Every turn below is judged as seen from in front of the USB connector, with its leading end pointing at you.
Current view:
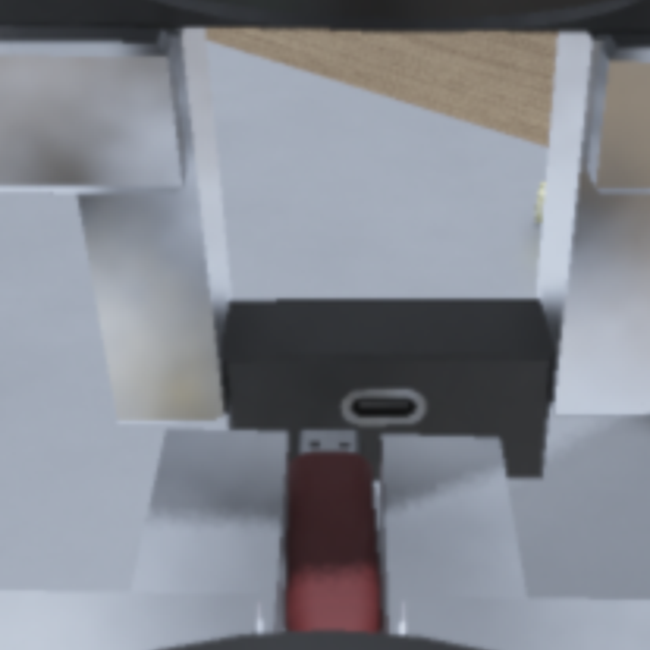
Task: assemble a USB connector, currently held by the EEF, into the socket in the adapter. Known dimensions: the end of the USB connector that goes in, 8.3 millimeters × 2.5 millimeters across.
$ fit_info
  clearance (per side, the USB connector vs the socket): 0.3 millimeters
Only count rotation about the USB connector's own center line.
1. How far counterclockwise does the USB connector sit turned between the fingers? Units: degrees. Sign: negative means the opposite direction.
0
